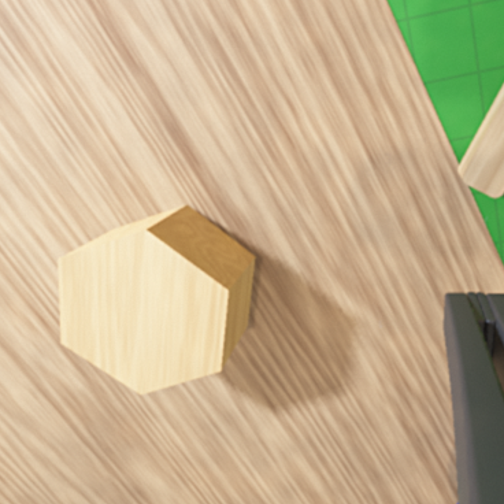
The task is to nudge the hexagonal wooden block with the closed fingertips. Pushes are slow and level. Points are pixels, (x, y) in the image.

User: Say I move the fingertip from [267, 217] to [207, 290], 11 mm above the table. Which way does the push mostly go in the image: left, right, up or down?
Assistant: down

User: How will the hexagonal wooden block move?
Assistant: It slides, and turns clockwise by about 20° (seen from above).
